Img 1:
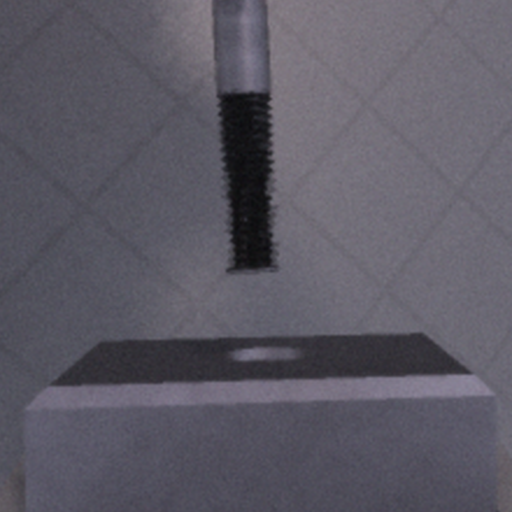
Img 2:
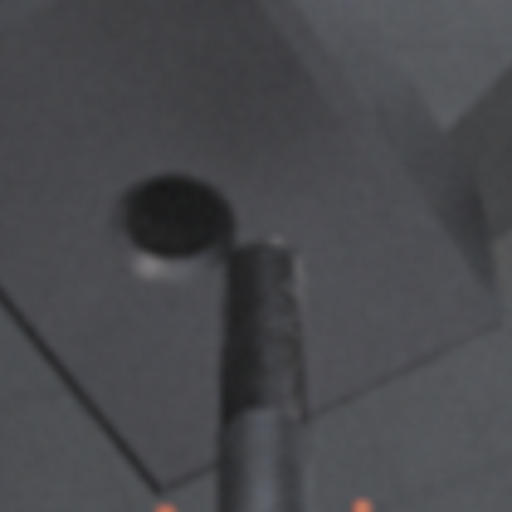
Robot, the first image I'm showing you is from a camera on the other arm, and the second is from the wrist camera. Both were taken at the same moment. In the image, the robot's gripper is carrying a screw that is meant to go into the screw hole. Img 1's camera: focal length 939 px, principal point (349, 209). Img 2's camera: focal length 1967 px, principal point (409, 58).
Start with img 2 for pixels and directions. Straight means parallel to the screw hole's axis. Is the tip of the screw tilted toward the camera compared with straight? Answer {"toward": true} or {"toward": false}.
{"toward": true}
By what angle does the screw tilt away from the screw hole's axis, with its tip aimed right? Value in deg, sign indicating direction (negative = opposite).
0
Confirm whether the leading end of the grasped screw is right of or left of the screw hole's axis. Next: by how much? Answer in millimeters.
6.7 mm right
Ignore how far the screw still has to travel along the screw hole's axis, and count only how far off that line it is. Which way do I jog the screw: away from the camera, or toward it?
away
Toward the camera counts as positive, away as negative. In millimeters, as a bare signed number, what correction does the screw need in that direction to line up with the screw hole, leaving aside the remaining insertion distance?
-3.0
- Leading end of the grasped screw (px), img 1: (253, 272)
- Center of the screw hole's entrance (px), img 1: (265, 354)
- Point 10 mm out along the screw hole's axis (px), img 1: (264, 266)
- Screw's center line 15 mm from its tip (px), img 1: (246, 130)
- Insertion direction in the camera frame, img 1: [0.01, 1.00, 0.01]
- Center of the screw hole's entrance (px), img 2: (172, 228)
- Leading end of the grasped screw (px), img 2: (263, 269)
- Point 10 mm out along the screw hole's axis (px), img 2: (168, 303)
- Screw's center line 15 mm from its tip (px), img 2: (264, 406)
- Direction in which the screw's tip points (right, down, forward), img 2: [-0.07, -0.50, 0.86]
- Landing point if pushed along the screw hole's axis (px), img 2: (262, 197)
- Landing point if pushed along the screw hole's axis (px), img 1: (254, 365)
